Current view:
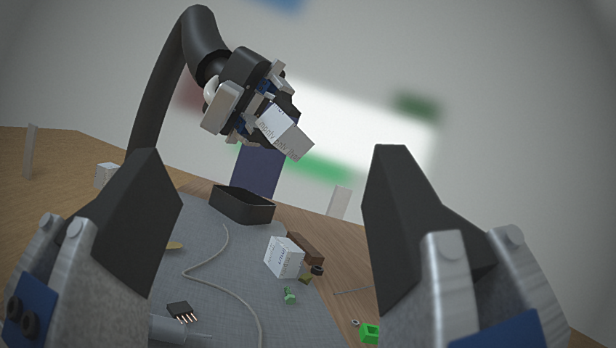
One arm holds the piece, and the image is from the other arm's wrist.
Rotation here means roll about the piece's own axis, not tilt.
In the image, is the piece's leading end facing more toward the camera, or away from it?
Toward

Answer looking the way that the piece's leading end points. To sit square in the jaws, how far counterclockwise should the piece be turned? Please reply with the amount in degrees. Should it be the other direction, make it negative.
-16

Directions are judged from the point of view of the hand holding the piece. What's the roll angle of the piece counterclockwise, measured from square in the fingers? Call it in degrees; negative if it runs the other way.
16

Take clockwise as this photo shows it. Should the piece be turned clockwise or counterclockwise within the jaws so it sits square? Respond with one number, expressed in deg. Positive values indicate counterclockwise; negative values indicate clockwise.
16

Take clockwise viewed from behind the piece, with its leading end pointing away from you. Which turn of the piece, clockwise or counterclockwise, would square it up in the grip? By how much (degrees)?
Clockwise, 16 degrees
